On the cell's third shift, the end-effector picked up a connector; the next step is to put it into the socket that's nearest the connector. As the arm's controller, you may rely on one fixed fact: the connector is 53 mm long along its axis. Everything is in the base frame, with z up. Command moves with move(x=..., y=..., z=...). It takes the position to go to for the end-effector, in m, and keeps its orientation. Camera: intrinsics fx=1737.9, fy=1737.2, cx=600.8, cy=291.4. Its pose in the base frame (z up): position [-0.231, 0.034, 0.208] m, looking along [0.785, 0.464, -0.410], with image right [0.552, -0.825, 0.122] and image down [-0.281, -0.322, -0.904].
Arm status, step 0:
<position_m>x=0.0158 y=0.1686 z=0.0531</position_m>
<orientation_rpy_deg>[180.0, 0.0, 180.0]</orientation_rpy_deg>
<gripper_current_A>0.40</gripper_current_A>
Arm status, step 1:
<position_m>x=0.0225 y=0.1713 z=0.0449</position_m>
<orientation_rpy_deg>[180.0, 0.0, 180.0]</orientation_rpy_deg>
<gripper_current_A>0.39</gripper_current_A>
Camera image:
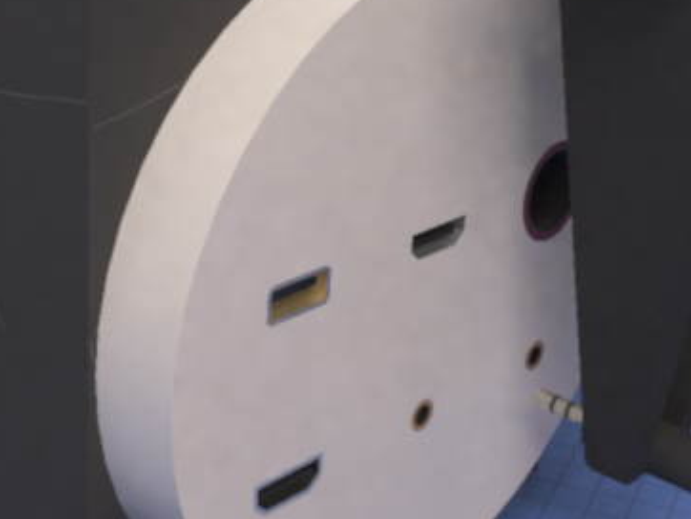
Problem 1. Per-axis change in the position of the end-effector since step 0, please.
x=0.0067 y=0.0027 z=-0.0082
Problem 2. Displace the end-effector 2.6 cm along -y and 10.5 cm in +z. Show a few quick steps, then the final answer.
Now at x=0.0225 y=0.1713 z=0.0449
Move by x=0.0000 y=-0.0260 z=0.1050
x: 0.0225 + 0.0000 = 0.0225
y: 0.1713 - 0.0260 = 0.1453
z: 0.0449 + 0.1050 = 0.1499
Answer: move(x=0.0225, y=0.1453, z=0.1499)
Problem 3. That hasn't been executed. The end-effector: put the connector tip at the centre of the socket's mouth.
move(x=0.0277, y=0.1764, z=0.0500)
